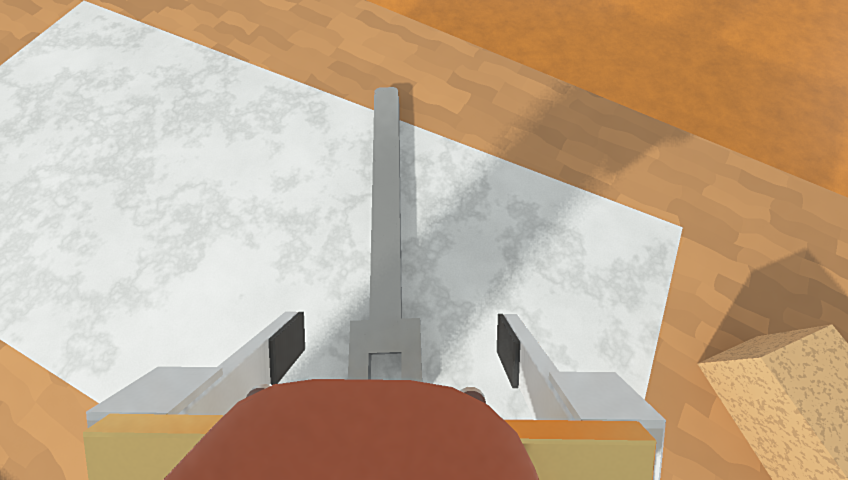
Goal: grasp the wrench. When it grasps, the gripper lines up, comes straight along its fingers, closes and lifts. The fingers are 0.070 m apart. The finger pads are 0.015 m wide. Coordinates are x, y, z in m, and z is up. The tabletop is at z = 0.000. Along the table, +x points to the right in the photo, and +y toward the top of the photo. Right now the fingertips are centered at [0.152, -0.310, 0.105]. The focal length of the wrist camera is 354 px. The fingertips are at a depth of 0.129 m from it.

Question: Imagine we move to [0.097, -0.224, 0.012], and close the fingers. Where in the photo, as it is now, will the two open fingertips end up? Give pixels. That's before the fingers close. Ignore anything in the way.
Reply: [285, 226] and [384, 227]

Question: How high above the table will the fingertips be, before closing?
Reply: 0.012 m

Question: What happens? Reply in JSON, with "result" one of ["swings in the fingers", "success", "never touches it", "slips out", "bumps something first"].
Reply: {"result": "bumps something first"}
